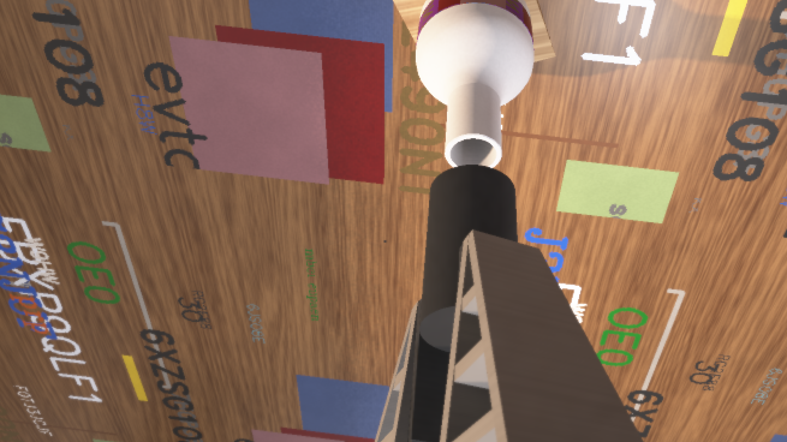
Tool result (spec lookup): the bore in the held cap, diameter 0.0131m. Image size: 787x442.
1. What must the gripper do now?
It's lined up and straight, so slide it straight on.
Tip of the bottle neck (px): x=473, y=154
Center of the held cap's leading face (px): x=472, y=192
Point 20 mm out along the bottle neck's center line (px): x=472, y=229
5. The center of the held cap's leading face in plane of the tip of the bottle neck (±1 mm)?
No
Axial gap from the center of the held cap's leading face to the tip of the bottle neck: 10.6 mm
